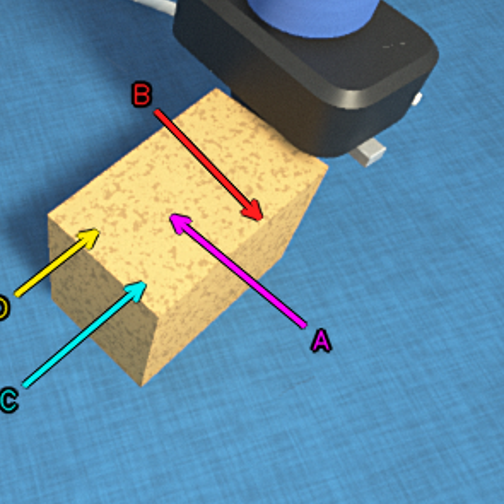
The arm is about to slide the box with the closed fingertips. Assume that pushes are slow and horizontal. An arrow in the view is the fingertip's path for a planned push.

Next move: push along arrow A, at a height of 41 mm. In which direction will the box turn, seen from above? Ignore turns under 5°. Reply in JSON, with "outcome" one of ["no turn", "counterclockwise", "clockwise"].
{"outcome": "no turn"}

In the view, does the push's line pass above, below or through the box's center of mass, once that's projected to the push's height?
Through it

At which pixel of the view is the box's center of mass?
[178, 239]

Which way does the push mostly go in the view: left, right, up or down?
left

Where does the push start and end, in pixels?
From [303, 325] to [173, 217]
